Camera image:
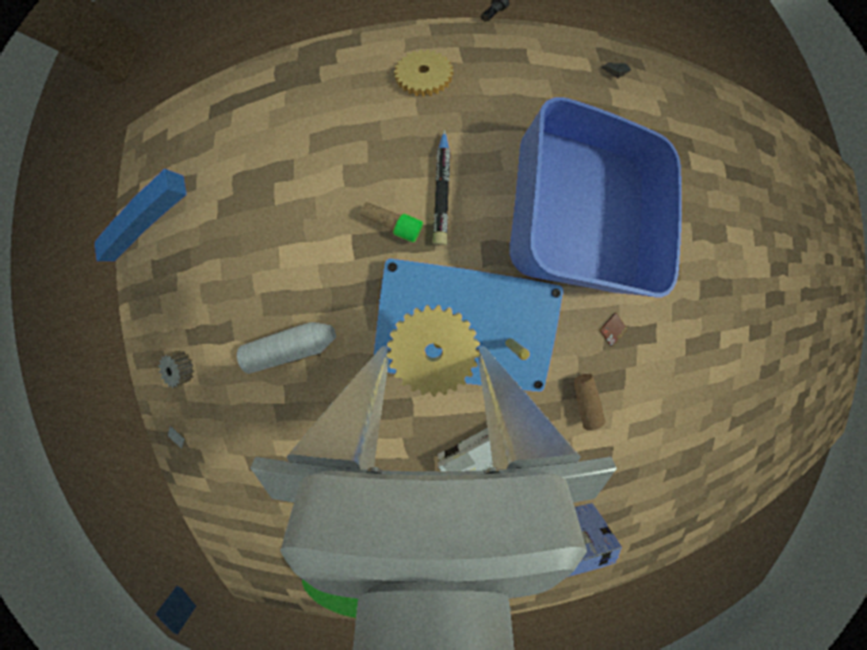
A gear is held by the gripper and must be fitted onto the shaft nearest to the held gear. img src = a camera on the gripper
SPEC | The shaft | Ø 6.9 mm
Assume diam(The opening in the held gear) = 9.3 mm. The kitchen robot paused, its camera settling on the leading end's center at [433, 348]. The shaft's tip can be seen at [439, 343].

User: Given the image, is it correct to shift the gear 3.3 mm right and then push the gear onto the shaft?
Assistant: Yes. It's already straight, so go ahead.
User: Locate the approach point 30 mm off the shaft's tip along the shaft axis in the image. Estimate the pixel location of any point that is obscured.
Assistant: [440, 355]
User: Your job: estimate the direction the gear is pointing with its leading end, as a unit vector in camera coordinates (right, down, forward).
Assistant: [0.00, -0.14, 0.99]
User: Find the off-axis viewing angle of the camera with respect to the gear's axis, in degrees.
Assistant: 12
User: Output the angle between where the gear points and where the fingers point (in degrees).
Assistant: 23
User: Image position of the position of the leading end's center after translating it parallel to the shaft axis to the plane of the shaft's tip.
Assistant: [433, 344]
